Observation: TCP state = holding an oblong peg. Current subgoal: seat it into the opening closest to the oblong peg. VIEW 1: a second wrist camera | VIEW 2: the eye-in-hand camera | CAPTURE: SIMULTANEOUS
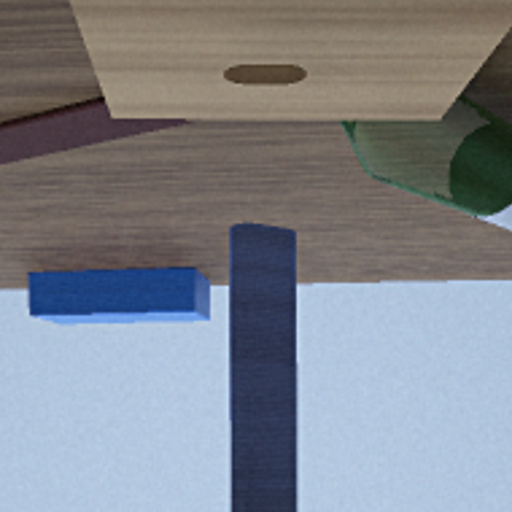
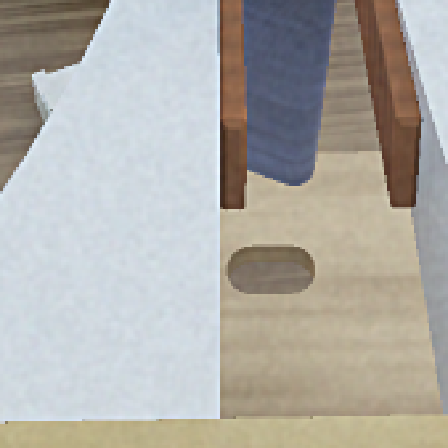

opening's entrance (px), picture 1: x=265, y=74
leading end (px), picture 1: x=263, y=232
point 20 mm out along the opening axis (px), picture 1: x=266, y=256
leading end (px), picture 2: x=274, y=158
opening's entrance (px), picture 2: x=271, y=269
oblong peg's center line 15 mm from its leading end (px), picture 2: x=279, y=86
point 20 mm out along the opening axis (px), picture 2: x=274, y=162
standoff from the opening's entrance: 16.7 mm
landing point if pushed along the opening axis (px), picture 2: x=272, y=246
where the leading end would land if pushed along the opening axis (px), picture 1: x=262, y=83

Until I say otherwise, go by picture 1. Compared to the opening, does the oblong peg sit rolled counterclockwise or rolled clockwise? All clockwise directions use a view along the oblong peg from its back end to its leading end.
clockwise

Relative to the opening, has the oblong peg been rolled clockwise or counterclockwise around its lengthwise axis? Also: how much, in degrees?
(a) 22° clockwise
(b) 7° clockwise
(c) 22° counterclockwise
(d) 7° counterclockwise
a

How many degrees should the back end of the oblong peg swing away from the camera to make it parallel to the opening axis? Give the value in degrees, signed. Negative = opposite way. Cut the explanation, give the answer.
9

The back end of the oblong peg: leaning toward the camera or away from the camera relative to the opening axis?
toward

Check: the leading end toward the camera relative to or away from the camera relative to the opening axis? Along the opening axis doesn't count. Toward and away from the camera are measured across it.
away

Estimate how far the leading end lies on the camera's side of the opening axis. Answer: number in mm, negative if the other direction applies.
-2.6
